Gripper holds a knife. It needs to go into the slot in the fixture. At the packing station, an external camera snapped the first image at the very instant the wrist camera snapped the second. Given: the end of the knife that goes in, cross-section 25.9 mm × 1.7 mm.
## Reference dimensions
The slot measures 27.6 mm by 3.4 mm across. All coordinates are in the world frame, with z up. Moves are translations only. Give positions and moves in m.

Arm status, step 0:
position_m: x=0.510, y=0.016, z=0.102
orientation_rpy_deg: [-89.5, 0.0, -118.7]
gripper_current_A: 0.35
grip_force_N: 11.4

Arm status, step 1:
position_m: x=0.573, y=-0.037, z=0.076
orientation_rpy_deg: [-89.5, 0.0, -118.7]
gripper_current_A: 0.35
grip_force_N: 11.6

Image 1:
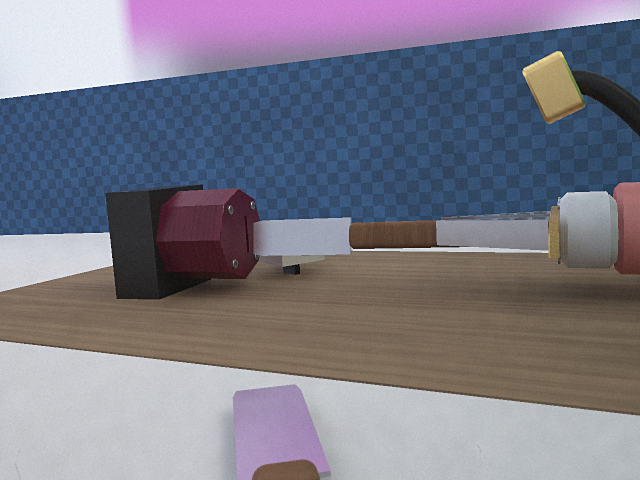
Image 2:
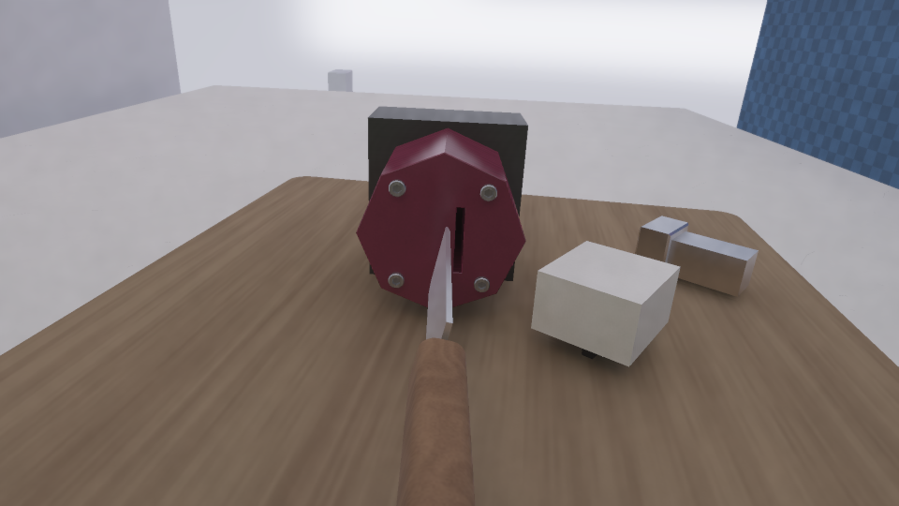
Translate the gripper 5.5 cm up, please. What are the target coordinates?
x=0.573, y=-0.037, z=0.131

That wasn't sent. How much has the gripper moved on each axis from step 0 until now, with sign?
x=0.063, y=-0.053, z=-0.026

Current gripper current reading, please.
0.35 A

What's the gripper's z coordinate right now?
0.076 m
